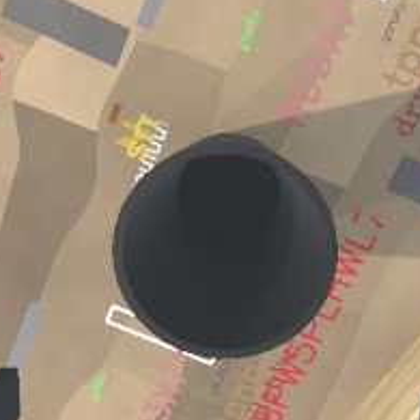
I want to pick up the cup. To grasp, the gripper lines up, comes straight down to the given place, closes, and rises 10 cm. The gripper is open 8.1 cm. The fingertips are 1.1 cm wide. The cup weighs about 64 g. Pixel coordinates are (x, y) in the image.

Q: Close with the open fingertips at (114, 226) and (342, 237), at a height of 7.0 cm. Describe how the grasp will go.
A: It's held firmly, and lifts cleanly.
